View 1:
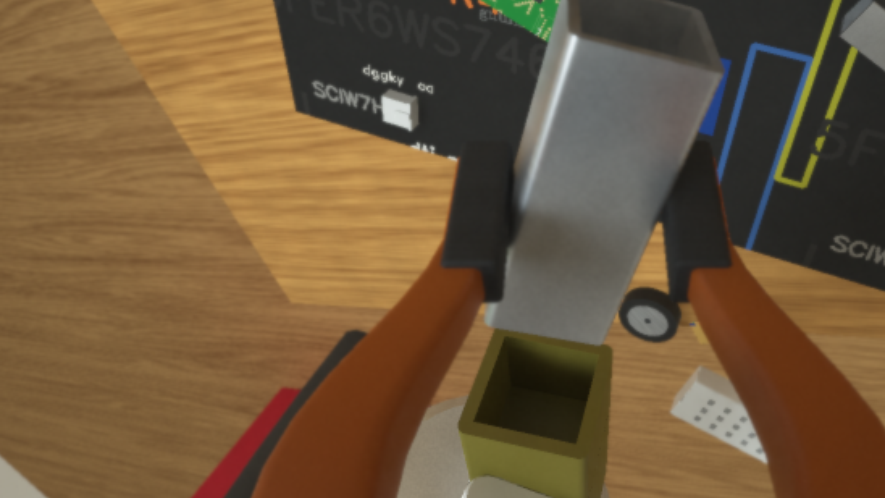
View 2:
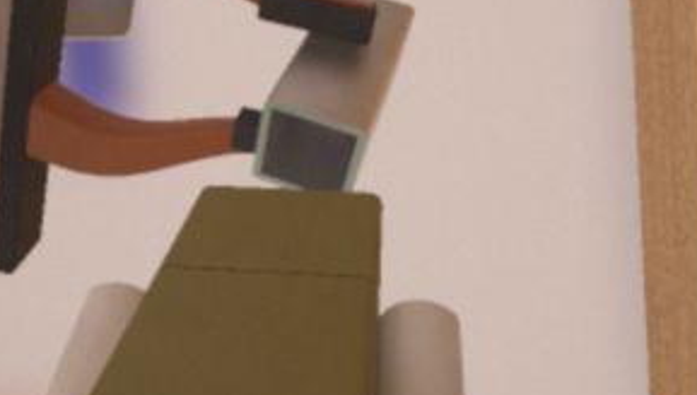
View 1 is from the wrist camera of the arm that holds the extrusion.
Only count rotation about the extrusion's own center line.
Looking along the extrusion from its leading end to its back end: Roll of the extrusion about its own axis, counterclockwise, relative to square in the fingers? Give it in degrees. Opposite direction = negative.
-2
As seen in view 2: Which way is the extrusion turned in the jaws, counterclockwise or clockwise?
Clockwise
